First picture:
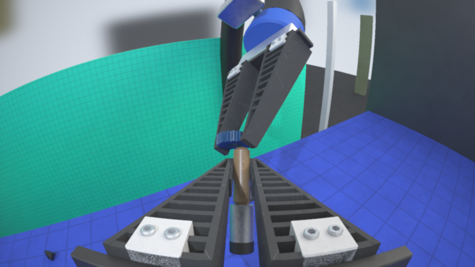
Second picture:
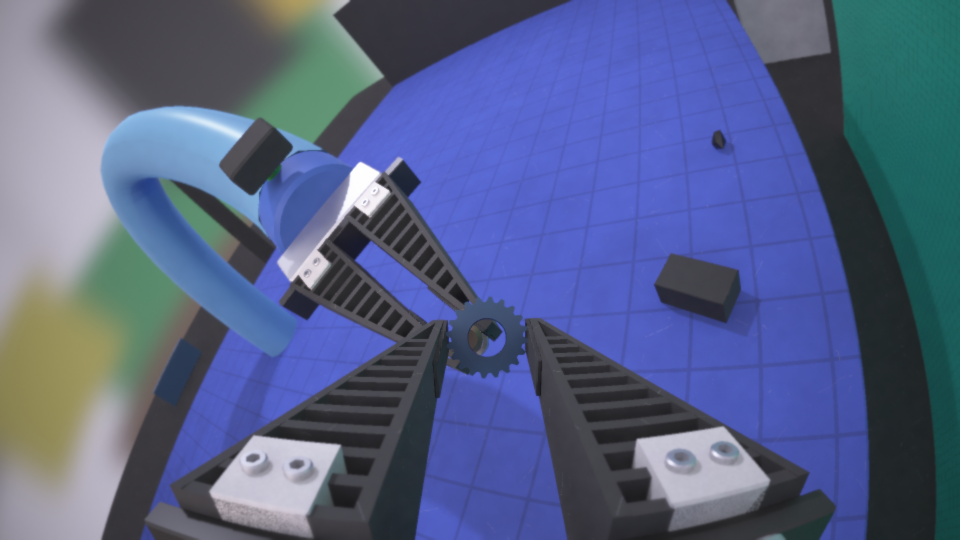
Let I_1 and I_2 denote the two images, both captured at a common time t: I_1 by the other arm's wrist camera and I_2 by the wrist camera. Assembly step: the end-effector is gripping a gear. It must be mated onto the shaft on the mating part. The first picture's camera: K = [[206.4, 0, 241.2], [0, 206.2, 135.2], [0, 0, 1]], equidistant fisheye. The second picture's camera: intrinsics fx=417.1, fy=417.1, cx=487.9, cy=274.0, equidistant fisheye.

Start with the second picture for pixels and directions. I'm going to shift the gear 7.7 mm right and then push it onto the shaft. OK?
Not yet. That move goes the wrong way. Shift the gear 7.7 mm left. Then push it straight on.

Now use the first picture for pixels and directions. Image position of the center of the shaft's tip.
(241, 148)

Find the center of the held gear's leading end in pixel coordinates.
(234, 145)

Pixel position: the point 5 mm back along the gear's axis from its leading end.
(234, 139)

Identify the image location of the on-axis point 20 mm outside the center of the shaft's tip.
(241, 123)

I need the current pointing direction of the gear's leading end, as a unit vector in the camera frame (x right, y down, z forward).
[0.00, 0.96, -0.28]

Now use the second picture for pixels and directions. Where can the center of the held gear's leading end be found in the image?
(487, 337)

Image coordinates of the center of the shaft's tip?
(466, 339)

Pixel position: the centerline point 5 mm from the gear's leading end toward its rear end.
(487, 337)

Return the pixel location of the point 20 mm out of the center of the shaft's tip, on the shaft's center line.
(463, 338)

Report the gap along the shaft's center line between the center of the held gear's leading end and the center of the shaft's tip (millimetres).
3.6

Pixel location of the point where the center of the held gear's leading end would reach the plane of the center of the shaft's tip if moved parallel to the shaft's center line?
(487, 338)

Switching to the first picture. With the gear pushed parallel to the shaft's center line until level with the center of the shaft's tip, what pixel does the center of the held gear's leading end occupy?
(234, 150)

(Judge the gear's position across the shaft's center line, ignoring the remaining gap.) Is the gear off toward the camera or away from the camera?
away from the camera

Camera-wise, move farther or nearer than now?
Nearer
